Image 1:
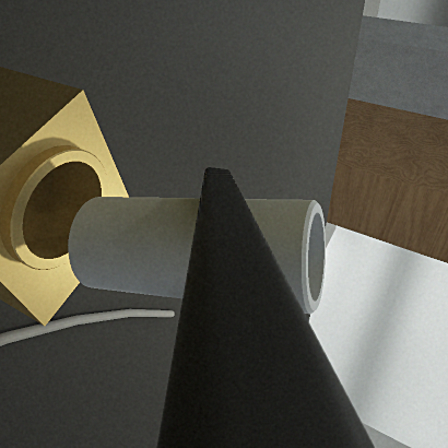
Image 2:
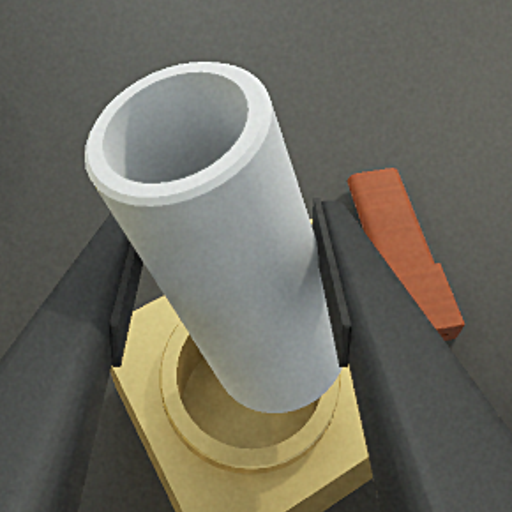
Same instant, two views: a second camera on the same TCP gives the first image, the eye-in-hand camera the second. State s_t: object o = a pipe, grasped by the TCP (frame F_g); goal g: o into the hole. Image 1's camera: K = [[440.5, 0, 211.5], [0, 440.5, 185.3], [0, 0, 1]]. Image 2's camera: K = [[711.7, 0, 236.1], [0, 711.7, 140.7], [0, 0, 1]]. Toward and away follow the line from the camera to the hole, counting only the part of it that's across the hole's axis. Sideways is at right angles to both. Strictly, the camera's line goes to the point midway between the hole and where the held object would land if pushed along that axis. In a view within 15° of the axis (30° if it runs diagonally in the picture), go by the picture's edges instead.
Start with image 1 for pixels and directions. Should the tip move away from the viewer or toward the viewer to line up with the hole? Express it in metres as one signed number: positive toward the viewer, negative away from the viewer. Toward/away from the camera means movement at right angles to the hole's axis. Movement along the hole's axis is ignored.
0.0035

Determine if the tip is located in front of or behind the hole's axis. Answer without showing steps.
Behind

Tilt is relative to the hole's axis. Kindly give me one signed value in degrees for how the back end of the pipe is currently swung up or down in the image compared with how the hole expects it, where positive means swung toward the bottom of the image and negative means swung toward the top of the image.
-17°

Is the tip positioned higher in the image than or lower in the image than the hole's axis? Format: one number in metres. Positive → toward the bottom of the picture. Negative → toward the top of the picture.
0.0045

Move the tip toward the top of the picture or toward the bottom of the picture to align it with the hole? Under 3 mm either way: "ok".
Up
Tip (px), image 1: (99, 241)
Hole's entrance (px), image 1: (65, 210)
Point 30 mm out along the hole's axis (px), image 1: (140, 243)
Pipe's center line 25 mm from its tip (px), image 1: (169, 246)
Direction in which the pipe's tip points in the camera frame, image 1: [-0.91, 0.00, 0.40]
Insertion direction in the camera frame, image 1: [-0.86, -0.30, 0.41]
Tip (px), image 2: (279, 346)
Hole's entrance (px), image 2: (250, 371)
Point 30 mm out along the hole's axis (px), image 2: (253, 315)
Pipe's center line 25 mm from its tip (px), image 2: (248, 281)
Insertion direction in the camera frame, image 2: [-0.01, 0.61, 0.79]
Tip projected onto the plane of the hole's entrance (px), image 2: (275, 371)
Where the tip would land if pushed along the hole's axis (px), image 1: (65, 226)

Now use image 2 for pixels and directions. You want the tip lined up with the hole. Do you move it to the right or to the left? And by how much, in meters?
Left, 0.0057 m

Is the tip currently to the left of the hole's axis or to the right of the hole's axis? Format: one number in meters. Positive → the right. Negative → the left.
0.0057
